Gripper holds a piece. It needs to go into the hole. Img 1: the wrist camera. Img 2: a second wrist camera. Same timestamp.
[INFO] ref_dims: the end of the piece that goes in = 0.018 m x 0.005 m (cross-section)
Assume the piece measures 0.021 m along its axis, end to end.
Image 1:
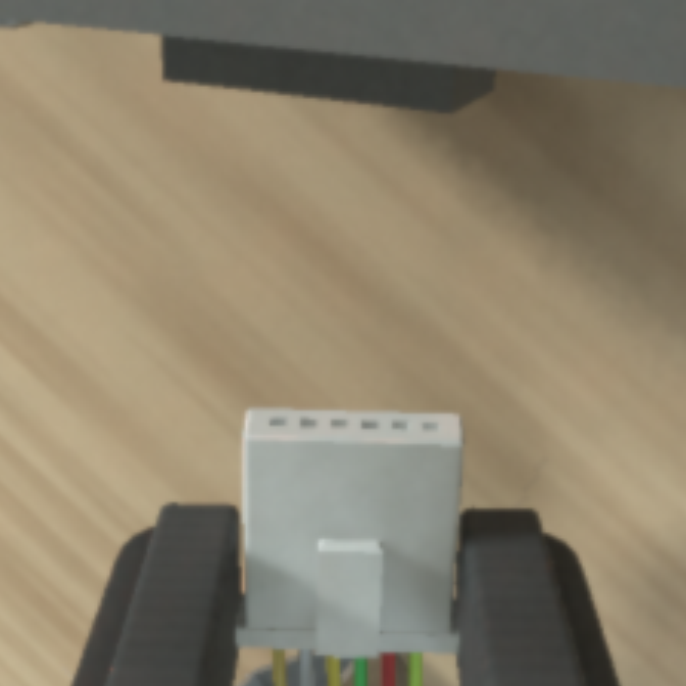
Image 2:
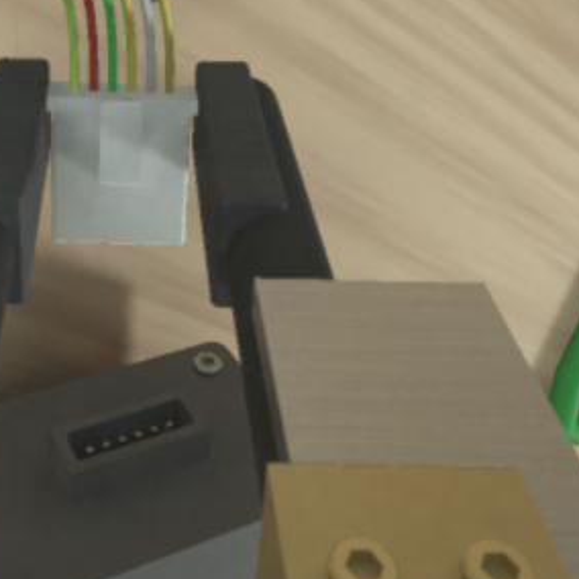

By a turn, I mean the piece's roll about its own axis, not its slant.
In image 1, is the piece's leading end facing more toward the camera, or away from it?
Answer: Toward

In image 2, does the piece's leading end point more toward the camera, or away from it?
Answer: Away
